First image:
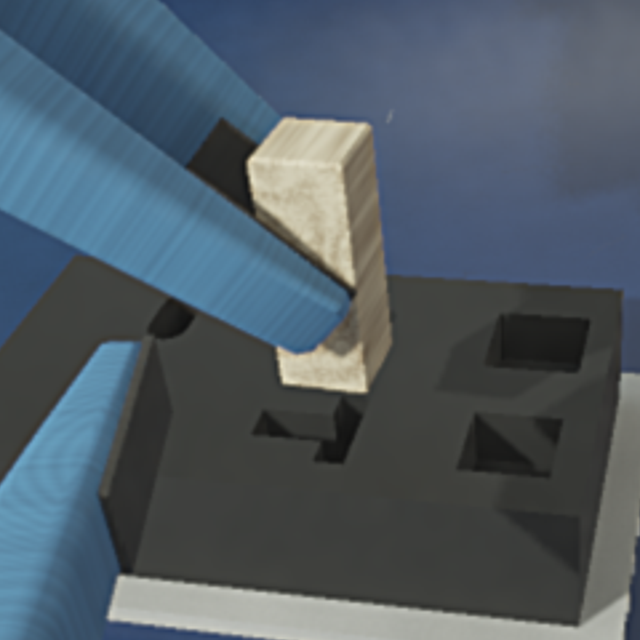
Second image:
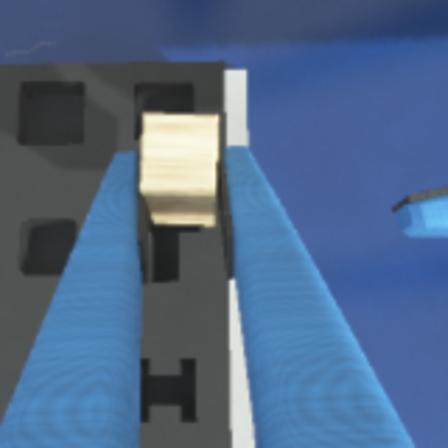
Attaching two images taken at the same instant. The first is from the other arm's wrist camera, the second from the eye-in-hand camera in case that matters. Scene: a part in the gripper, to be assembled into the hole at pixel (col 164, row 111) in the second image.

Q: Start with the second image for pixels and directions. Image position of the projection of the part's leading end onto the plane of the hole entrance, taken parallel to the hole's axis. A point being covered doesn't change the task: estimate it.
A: (186,209)
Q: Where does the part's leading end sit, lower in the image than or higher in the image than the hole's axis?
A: lower
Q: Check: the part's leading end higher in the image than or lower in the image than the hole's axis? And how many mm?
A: lower, 27.9 mm
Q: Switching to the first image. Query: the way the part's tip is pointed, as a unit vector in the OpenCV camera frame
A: [0.05, 0.78, 0.62]
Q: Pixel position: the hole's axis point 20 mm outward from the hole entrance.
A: (507,351)
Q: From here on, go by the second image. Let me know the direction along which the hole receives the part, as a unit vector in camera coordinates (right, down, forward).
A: [0.03, 0.17, 0.98]
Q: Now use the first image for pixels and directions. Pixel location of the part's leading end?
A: (338,365)
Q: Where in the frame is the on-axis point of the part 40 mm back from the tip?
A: (311,145)
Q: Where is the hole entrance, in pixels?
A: (510,443)
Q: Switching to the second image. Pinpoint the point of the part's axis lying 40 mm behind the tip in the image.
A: (178,151)
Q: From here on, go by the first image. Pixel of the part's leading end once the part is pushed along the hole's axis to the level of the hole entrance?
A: (350,451)
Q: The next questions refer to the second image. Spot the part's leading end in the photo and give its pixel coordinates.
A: (185,195)
